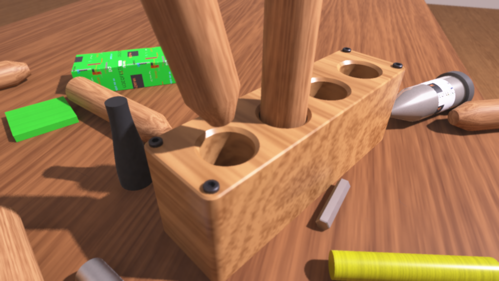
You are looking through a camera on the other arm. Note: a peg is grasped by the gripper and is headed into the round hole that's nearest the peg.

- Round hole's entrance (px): (227, 144)
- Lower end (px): (221, 118)
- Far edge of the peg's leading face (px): (220, 110)
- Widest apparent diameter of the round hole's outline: 57 px
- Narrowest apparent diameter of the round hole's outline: 35 px
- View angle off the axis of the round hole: 52 deg
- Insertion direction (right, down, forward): [-0.01, 0.80, 0.60]
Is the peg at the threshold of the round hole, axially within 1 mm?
No
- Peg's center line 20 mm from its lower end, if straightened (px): (219, 77)
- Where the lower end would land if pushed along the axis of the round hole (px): (222, 138)
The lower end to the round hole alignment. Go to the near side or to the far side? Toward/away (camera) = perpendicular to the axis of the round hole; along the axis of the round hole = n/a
Near side
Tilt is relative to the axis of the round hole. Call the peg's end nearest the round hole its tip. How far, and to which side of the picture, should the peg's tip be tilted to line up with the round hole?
13° to the left
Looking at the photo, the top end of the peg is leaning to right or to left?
left
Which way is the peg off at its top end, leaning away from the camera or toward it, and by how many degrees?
Toward the camera, 4°
